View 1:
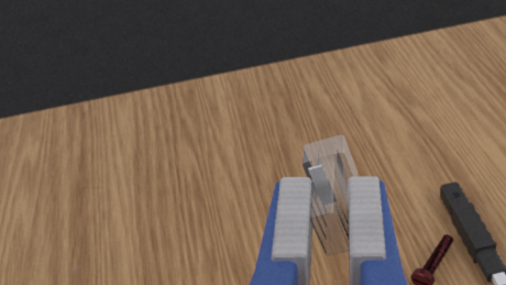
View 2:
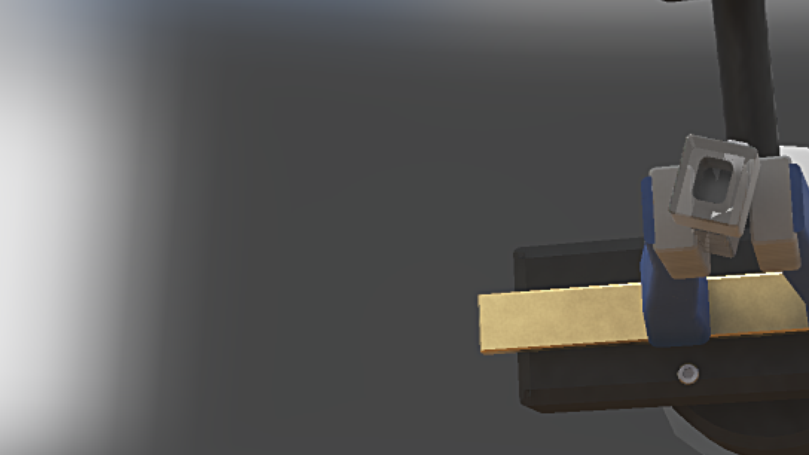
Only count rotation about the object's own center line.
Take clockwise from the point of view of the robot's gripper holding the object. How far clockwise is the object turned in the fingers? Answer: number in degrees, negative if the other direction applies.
-17
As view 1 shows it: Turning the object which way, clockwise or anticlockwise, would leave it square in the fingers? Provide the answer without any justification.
clockwise
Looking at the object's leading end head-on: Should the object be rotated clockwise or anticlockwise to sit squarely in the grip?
anticlockwise
